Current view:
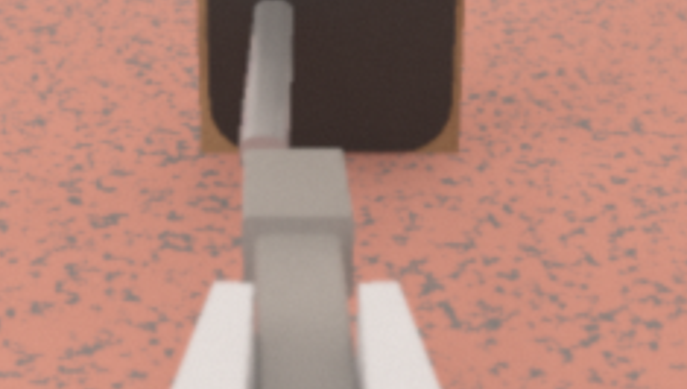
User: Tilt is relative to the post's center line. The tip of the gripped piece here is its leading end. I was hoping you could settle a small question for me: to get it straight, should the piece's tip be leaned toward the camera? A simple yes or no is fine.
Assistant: Yes

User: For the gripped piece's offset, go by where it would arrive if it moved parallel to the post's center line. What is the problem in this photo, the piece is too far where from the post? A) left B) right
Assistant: B

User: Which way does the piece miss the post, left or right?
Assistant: right

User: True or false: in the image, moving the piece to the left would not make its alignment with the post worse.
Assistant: True
